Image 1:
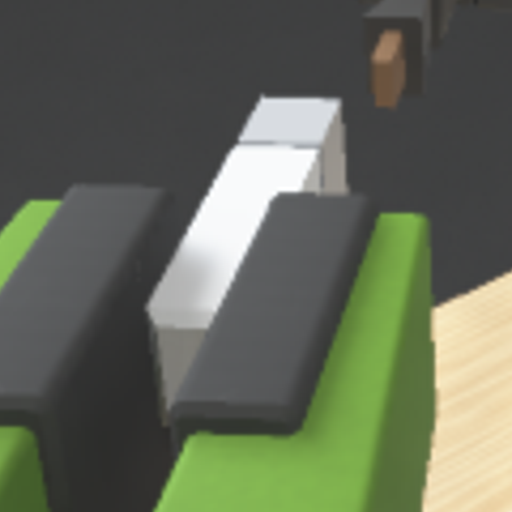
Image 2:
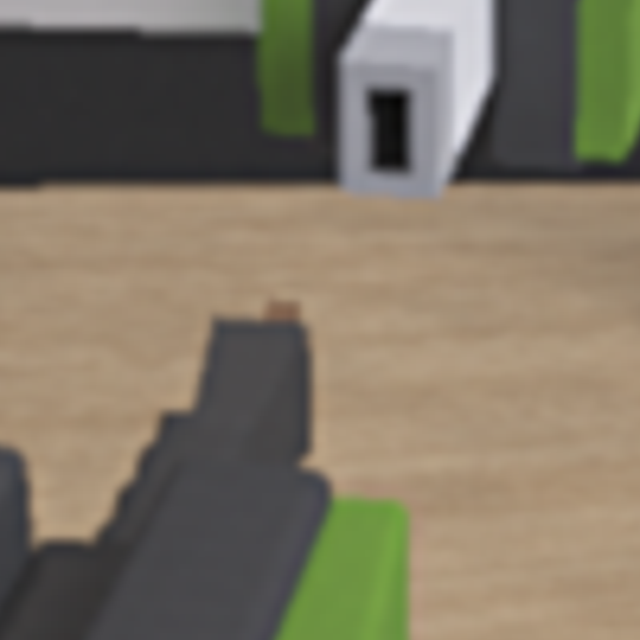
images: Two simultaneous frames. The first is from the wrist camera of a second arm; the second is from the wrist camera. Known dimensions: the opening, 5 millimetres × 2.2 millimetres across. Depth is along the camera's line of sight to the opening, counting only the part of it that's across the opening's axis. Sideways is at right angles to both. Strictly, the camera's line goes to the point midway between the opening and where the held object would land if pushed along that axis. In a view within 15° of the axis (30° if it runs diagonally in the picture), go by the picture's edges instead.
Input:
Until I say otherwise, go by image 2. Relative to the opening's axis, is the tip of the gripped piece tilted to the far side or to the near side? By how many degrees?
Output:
0 degrees

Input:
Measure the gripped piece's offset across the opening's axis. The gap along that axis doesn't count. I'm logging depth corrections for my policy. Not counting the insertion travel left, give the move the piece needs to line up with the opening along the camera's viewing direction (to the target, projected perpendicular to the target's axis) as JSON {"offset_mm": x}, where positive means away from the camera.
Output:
{"offset_mm": -4}

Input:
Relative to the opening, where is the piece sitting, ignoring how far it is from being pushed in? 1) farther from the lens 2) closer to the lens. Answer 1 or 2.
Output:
1

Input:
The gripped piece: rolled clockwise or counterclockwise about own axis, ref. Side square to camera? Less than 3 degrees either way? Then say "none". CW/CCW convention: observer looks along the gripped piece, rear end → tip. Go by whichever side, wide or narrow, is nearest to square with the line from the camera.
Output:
Counterclockwise
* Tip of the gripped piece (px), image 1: (383, 84)
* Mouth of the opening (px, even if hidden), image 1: (305, 150)
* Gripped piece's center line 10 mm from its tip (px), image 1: (406, 27)
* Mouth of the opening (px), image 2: (389, 131)
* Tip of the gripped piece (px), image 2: (287, 336)
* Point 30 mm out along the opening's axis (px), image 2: (251, 408)
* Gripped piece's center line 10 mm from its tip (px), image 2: (235, 441)
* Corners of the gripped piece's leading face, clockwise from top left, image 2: (271, 296), (302, 299), (304, 375), (273, 373)
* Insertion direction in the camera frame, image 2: [0.02, -0.41, 0.91]
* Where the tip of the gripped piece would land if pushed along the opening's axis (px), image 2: (359, 192)
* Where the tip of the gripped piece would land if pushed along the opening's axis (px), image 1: (334, 200)
